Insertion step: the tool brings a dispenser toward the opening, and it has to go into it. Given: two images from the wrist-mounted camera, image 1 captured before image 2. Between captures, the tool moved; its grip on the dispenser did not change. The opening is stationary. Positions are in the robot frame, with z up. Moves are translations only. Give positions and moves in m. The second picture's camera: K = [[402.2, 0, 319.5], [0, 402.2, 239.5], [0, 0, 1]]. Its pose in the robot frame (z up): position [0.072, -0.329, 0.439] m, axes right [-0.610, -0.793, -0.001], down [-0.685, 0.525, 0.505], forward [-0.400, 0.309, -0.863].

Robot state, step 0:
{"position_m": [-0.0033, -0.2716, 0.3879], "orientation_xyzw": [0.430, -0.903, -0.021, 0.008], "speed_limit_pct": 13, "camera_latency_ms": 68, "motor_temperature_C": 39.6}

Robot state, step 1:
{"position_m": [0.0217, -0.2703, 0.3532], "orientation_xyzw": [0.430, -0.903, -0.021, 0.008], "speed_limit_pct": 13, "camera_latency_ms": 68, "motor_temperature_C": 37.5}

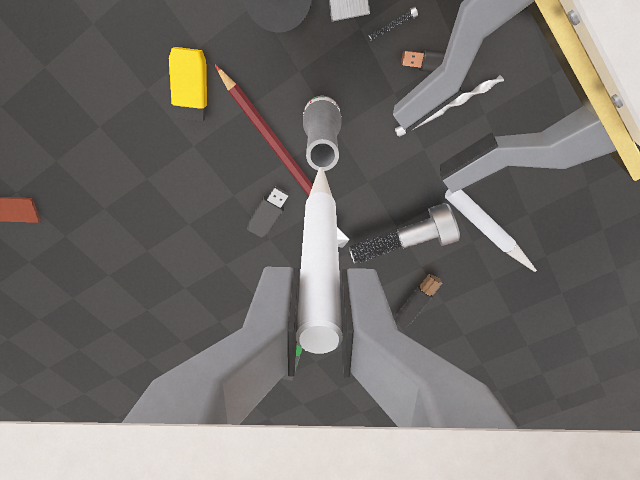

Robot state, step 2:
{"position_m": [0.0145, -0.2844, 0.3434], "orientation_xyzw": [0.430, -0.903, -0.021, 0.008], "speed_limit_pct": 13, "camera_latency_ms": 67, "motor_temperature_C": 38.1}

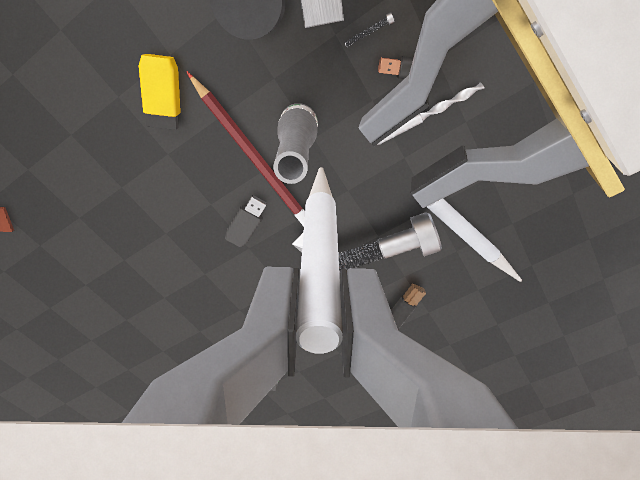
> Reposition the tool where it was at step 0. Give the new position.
[-0.0033, -0.2716, 0.3879]
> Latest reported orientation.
[0.430, -0.903, -0.021, 0.008]
